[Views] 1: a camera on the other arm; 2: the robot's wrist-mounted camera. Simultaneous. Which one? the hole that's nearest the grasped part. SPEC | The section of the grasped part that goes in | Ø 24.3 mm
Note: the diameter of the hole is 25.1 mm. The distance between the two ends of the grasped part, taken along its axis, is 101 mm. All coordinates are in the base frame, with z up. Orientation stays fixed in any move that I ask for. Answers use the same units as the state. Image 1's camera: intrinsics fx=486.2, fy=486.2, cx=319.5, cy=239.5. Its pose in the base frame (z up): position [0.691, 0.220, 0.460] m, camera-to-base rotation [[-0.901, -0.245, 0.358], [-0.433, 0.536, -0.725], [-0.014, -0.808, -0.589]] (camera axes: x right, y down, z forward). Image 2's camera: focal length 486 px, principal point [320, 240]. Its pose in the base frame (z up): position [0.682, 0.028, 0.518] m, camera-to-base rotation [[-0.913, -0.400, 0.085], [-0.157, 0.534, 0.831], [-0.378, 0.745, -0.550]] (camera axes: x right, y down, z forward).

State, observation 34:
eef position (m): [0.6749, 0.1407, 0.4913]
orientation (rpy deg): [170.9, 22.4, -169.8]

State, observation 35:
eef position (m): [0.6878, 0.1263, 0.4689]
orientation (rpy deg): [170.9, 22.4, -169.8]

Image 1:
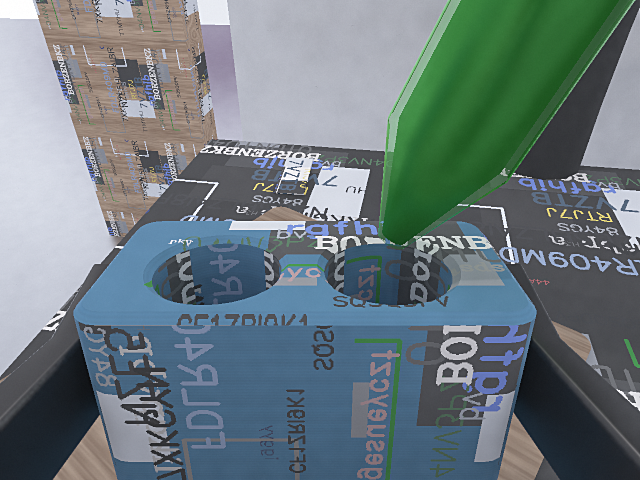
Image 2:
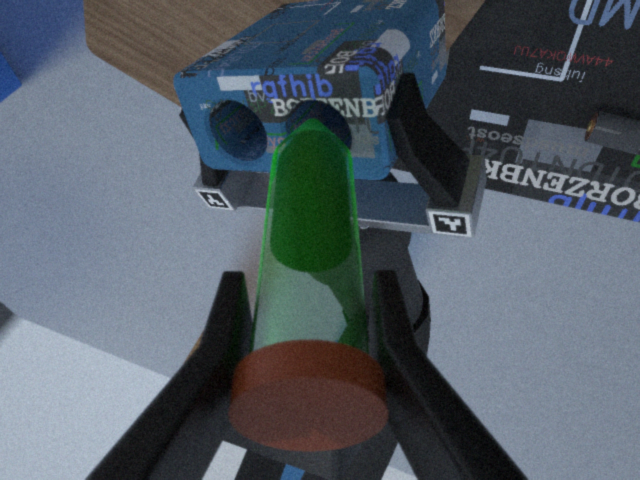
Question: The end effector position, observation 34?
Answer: [0.6749, 0.1407, 0.4913]
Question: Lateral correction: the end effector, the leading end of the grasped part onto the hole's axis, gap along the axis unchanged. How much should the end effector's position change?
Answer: [-0.0011, 0.0050, 0.0009]
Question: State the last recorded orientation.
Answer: [170.9, 22.4, -169.8]
